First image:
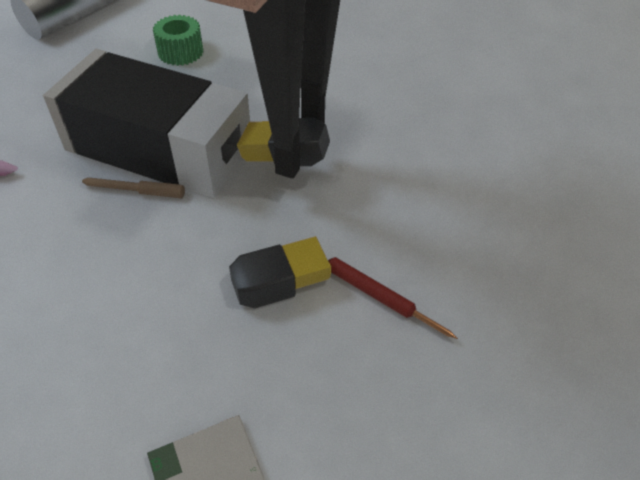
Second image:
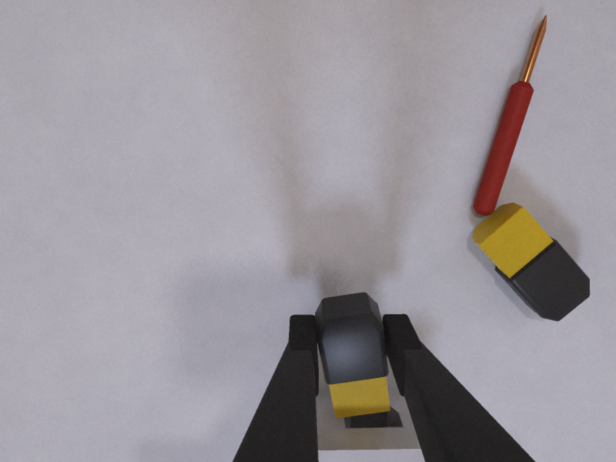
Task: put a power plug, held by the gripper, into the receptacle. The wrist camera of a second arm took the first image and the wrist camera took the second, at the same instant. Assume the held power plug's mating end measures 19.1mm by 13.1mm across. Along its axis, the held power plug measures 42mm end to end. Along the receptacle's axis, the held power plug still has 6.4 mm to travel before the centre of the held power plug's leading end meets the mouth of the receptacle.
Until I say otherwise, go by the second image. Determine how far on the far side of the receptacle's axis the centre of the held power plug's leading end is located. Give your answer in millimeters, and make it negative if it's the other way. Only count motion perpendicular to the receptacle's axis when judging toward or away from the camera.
-1

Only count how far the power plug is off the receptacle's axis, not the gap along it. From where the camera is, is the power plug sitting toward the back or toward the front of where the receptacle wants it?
front

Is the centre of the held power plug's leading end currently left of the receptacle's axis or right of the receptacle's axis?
left

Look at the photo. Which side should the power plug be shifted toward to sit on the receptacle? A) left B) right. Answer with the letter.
B

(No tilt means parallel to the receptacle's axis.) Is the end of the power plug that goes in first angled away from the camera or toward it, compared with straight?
away

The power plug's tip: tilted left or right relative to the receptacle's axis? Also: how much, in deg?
right, 7°

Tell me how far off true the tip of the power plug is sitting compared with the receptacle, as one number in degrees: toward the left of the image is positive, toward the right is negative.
-7°
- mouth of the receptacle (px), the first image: (231, 145)
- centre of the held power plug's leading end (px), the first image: (246, 143)
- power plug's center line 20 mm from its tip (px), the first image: (282, 142)
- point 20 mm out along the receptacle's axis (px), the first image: (266, 156)
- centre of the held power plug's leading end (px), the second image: (360, 400)
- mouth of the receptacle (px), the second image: (371, 415)
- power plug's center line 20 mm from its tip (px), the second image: (354, 358)
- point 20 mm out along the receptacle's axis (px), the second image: (373, 365)
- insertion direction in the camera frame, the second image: [0.00, 0.97, 0.24]
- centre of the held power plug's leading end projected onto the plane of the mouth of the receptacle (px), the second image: (360, 416)
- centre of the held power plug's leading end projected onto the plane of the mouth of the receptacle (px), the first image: (235, 140)

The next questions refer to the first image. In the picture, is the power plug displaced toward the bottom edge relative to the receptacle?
No

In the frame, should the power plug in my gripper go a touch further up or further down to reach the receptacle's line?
down
